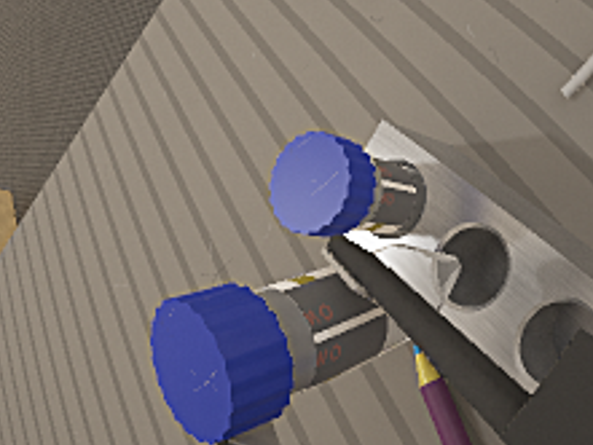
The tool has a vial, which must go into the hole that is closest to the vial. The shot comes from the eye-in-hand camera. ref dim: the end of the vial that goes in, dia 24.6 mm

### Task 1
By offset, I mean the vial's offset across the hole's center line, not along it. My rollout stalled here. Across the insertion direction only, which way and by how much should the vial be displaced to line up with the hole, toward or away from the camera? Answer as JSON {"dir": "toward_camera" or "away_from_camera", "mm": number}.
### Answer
{"dir": "away_from_camera", "mm": 5}
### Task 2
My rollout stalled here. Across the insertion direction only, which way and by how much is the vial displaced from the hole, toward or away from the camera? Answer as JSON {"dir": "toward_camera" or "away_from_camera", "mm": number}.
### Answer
{"dir": "toward_camera", "mm": 5}
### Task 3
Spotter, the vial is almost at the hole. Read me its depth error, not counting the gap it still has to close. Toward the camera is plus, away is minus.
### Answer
+5 mm
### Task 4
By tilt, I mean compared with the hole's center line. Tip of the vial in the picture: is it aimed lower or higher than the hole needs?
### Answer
higher
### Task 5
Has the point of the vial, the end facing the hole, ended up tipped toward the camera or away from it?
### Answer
Toward the camera
